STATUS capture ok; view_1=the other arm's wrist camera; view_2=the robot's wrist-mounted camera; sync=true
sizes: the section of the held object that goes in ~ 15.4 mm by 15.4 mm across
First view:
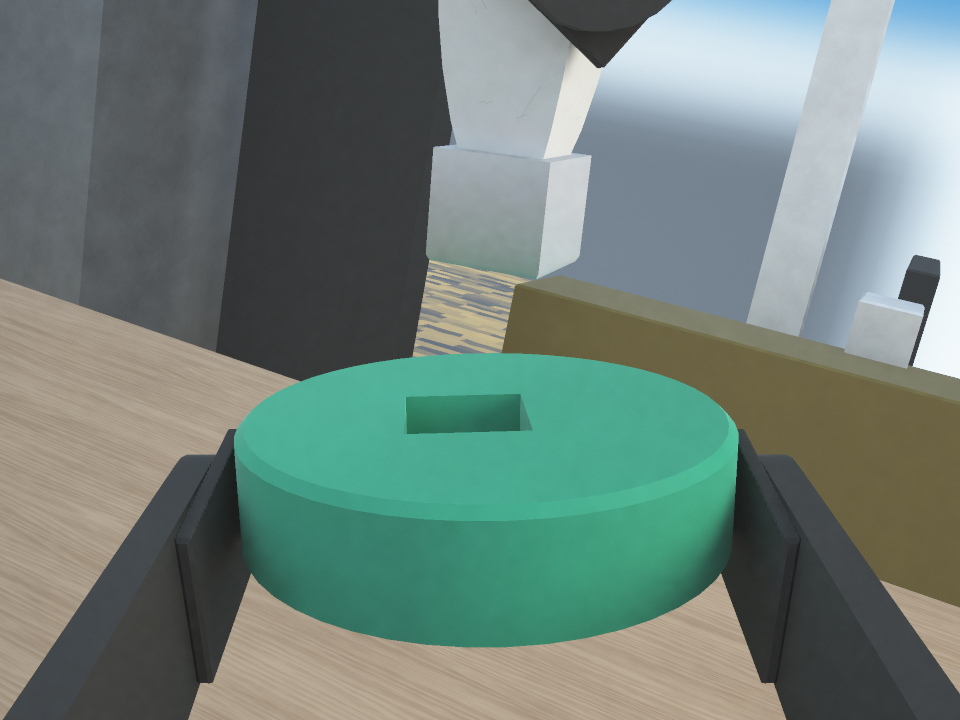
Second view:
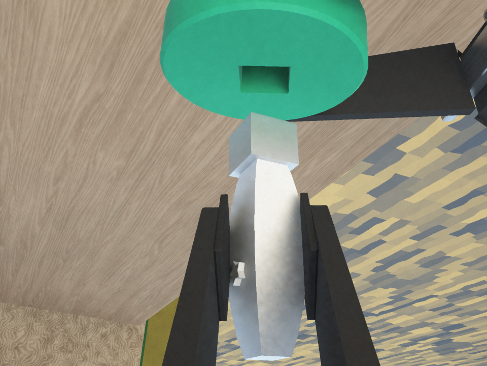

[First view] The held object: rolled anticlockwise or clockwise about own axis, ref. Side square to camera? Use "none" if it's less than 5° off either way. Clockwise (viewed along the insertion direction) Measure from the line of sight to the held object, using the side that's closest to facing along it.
Clockwise

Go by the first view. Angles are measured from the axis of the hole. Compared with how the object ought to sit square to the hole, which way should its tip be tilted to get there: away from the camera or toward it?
Toward it

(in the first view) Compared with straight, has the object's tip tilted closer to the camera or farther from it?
Farther from the camera.

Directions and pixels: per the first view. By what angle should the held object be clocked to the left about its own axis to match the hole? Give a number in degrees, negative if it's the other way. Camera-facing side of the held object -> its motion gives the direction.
-28

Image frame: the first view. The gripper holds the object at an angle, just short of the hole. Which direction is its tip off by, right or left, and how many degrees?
Left, 6 degrees

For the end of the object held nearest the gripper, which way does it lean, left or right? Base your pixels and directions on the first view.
right

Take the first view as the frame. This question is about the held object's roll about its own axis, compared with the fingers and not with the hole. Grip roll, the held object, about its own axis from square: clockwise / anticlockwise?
Clockwise
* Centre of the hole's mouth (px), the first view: (465, 412)
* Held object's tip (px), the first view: (504, 260)
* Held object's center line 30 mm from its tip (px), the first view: (527, 20)
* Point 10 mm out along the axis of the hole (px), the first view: (464, 341)
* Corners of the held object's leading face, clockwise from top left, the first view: (429, 259), (477, 244), (575, 261), (535, 279)
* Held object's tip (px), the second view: (262, 129)
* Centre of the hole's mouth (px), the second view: (264, 80)
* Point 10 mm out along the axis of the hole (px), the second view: (263, 106)
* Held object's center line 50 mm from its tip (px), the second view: (265, 290)
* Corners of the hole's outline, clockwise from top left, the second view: (238, 65), (290, 66), (288, 93), (240, 92)
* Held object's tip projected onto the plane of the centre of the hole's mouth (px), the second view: (264, 71)
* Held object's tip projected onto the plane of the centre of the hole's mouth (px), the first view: (505, 411)
